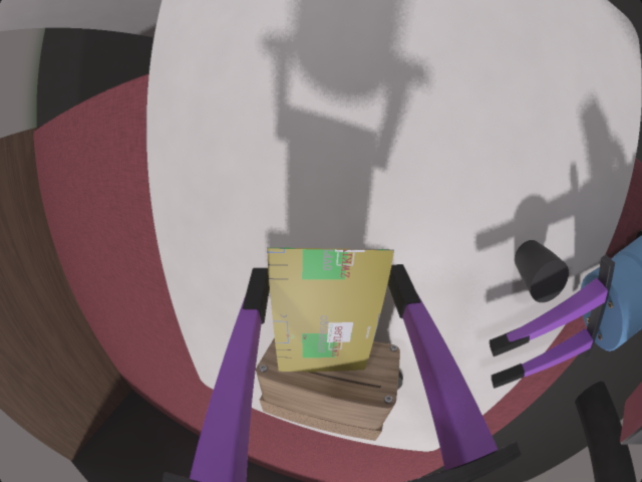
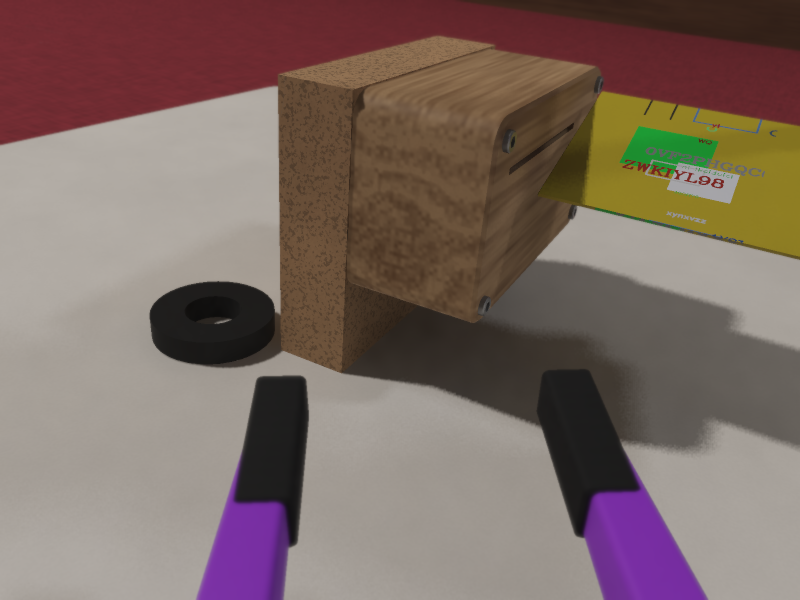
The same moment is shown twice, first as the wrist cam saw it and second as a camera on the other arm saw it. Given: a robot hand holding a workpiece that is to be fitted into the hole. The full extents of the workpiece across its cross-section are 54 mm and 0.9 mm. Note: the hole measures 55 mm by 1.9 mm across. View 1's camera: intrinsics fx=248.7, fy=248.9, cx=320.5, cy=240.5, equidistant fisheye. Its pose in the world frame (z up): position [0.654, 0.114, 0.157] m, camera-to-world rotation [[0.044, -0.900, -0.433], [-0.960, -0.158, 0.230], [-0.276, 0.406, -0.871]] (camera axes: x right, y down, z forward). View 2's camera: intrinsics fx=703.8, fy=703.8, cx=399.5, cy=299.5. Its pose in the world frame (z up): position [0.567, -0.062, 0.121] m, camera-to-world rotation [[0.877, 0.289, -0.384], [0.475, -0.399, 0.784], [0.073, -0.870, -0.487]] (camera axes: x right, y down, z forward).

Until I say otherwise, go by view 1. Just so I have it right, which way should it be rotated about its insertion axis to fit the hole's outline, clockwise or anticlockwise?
Clockwise
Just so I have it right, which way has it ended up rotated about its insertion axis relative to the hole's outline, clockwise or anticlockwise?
Anticlockwise
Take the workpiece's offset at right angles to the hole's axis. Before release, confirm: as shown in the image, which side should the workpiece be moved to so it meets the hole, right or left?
Right
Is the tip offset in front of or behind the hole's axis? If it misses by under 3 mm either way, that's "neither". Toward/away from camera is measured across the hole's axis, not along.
neither
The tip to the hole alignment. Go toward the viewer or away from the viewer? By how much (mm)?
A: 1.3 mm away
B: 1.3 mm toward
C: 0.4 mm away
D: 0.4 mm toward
B
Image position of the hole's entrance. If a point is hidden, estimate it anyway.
(338, 378)
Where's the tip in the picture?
(322, 371)
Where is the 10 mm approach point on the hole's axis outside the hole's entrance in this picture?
(339, 369)
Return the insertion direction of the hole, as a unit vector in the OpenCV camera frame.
[-0.04, 0.90, 0.43]
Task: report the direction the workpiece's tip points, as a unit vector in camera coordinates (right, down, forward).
[-0.04, 0.90, 0.43]
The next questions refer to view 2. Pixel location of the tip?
(572, 139)
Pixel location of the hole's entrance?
(545, 145)
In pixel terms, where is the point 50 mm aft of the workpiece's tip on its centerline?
(764, 179)
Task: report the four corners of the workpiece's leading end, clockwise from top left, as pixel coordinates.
(600, 93), (600, 96), (539, 192), (539, 190)
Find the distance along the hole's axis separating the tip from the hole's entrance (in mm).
4.4 mm
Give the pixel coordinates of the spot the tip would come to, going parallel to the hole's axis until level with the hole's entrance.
(556, 136)
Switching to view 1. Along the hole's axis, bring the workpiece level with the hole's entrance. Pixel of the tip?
(322, 375)
